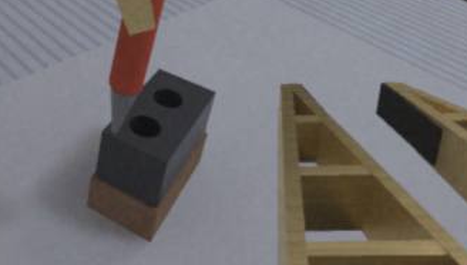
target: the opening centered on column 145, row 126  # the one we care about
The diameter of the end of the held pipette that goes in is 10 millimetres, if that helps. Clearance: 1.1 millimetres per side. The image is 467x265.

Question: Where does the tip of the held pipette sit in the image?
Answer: (114, 131)
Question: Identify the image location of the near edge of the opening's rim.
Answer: (143, 137)
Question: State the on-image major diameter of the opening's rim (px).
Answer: 33 px
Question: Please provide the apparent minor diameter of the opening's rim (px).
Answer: 21 px
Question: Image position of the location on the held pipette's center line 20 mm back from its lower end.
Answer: (125, 85)
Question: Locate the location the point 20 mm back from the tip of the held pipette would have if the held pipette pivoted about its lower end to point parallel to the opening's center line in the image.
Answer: (122, 84)
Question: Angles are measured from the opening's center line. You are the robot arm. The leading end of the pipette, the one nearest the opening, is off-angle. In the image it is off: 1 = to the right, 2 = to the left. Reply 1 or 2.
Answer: 2
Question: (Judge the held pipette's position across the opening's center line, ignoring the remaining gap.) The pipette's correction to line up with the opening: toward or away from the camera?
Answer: Away
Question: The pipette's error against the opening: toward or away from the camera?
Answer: Toward
